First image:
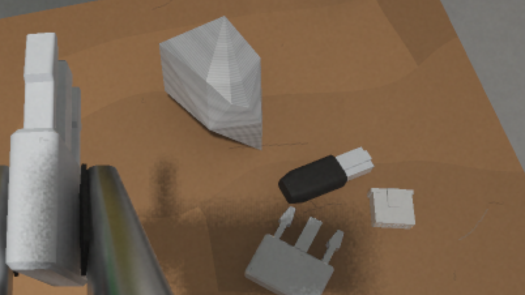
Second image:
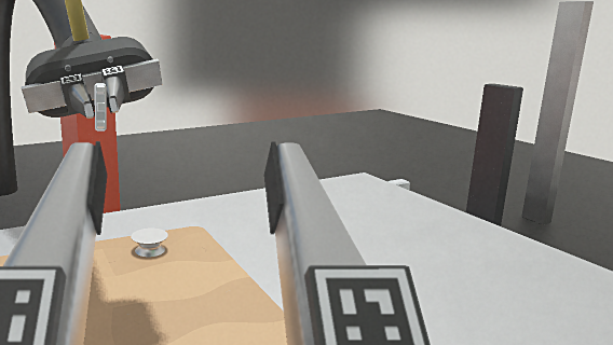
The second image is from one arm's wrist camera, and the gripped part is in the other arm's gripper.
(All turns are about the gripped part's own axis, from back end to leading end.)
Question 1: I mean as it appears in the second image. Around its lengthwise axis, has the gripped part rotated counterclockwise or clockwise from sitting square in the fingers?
clockwise
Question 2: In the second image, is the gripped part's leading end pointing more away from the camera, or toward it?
toward
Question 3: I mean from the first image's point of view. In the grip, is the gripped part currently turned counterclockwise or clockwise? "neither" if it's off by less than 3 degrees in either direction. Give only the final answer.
counterclockwise
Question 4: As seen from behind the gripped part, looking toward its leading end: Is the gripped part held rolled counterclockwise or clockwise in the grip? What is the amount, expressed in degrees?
13 degrees counterclockwise
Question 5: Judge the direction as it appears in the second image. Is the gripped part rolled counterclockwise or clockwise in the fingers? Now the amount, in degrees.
13 degrees clockwise
